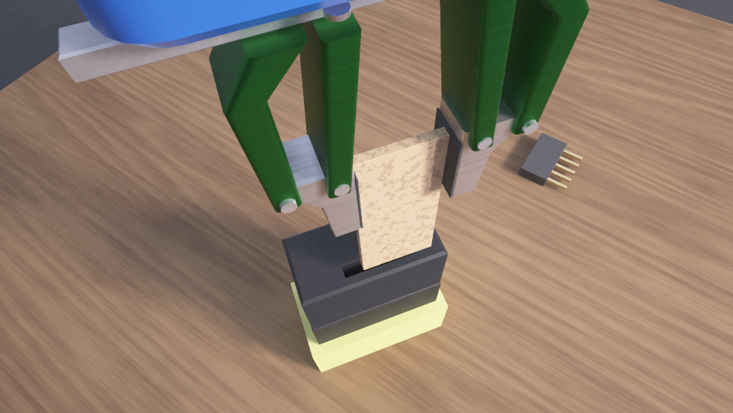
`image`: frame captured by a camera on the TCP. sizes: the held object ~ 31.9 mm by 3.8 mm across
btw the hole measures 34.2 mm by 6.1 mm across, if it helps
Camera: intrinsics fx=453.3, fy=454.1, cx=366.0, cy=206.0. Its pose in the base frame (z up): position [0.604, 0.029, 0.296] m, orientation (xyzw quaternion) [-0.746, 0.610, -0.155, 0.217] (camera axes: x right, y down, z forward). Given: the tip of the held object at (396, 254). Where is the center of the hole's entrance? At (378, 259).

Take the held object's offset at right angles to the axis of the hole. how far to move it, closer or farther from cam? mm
farther, 0.9 mm
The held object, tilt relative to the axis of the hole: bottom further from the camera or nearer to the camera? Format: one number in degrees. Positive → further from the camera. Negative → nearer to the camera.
-1
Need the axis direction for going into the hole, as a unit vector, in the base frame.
[0.00, 0.00, -1.00]
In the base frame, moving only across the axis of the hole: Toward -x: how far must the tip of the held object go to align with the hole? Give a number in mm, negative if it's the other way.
0.5
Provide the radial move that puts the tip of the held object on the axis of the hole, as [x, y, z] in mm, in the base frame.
[-0.5, 8.0, 0.0]
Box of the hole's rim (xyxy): [340, 241, 415, 277]
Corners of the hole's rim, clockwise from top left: (340, 266), (410, 241), (415, 252), (345, 277)
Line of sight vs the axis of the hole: 24°
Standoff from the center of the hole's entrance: 7.3 mm
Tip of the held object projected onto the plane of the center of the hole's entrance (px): (395, 261)
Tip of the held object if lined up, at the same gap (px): (378, 252)
